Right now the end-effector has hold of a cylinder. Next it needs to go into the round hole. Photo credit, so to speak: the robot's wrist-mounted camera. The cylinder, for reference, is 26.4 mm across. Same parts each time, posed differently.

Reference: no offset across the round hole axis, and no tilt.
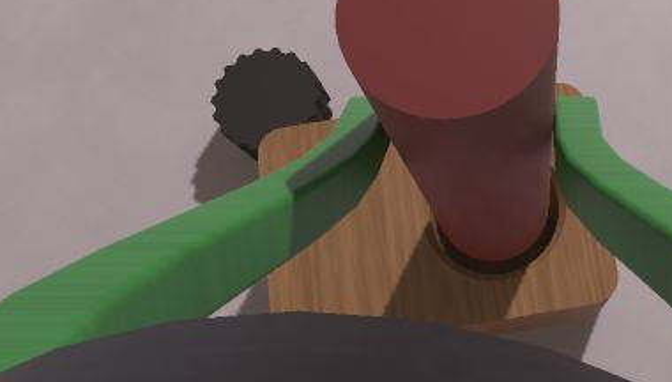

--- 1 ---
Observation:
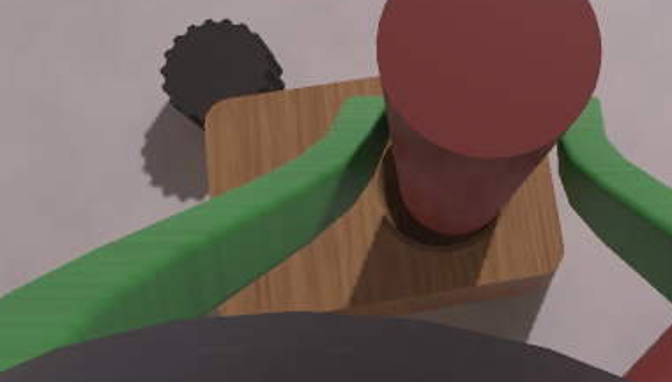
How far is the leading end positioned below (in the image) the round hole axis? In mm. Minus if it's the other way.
0.2

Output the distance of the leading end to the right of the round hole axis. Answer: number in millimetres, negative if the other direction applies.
3.3

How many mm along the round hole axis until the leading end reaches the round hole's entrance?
Unclear from nearly end-on: about 0 to 18 mm. A side view would help.

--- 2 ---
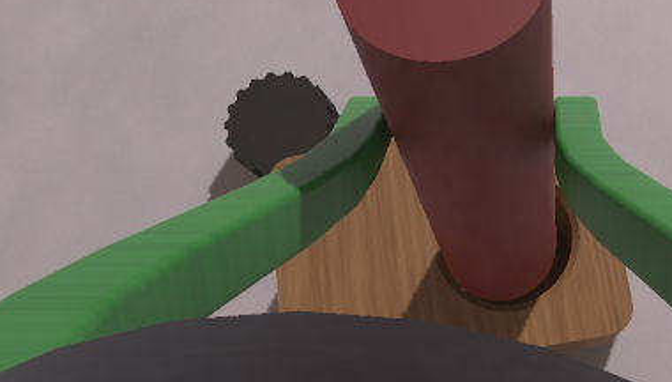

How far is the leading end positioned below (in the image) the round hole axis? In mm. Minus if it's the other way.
2.3

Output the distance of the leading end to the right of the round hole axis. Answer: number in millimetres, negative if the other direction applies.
-1.4

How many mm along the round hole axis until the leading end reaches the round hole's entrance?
Unclear from nearly end-on: about 0 to 19 mm. A side view would help.

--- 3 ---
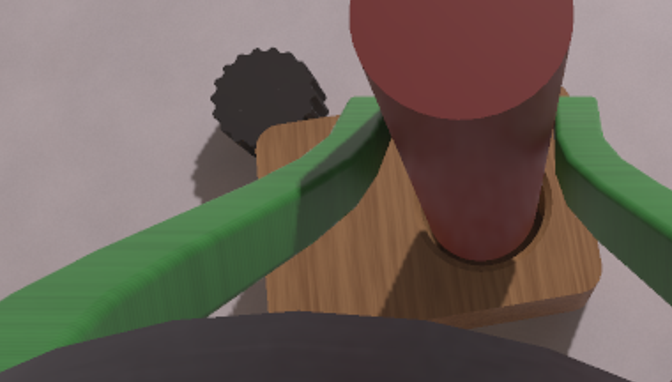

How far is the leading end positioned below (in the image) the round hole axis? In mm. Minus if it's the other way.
3.1

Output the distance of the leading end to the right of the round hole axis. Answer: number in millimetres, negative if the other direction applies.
0.3

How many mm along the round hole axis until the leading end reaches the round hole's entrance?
Unclear from nearly end-on: about 3 to 28 mm. A side view would help.

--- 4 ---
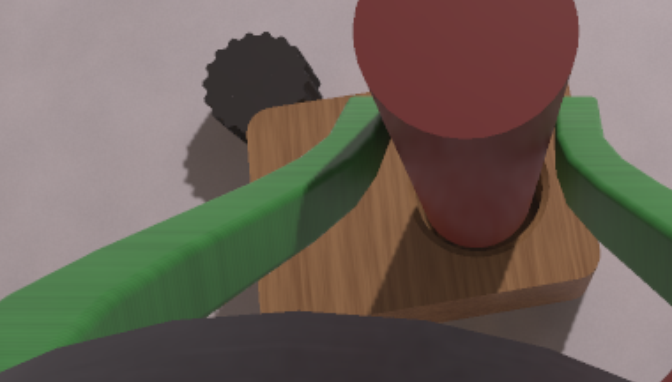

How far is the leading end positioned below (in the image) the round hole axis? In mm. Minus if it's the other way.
2.7

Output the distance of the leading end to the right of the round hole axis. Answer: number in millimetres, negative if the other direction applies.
0.0

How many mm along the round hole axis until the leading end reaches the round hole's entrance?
Unclear from nearly end-on: about 0 to 21 mm. A side view would help.

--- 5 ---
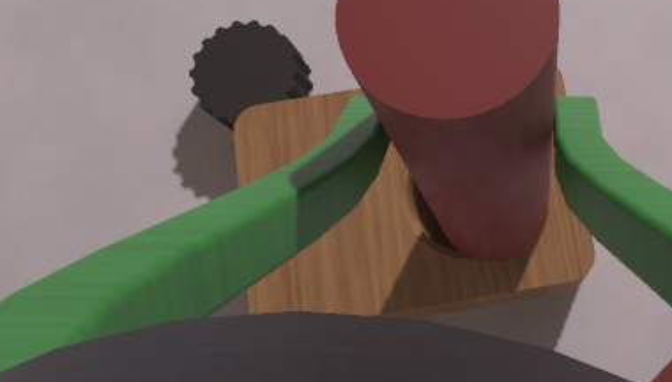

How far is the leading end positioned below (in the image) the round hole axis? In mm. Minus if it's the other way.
4.9

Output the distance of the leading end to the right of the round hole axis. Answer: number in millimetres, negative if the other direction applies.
5.5

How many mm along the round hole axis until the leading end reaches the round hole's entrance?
Unclear from nearly end-on: about 0 to 17 mm. A side view would help.

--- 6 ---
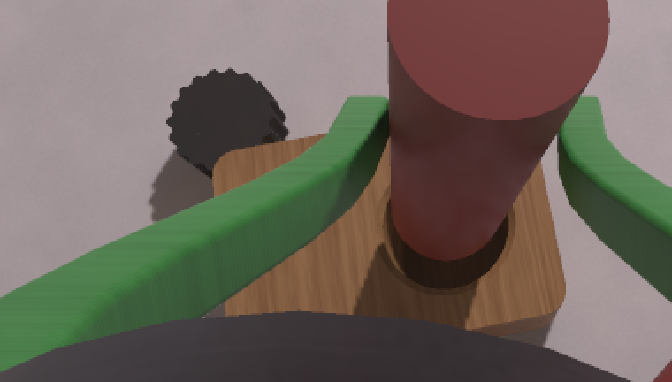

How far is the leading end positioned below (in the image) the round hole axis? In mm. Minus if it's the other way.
-2.6

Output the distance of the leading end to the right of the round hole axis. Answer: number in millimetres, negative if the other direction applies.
1.2

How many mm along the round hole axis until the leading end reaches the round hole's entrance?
Unclear from nearly end-on: about 3 to 28 mm. A side view would help.

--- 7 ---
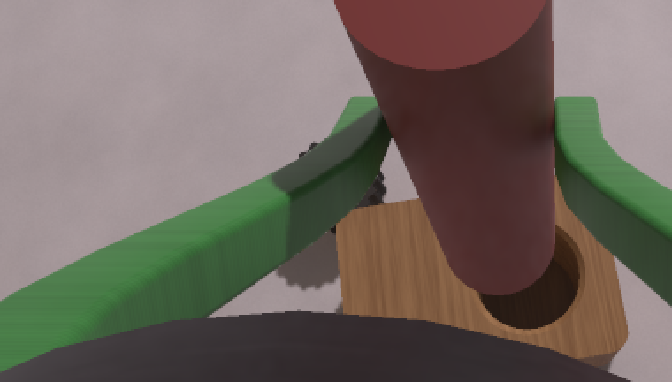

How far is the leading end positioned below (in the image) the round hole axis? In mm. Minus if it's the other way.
1.9

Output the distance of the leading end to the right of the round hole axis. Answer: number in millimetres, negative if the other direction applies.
-5.4

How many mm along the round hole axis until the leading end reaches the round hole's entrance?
Unclear from nearly end-on: about 52 to 82 mm. A side view would help.
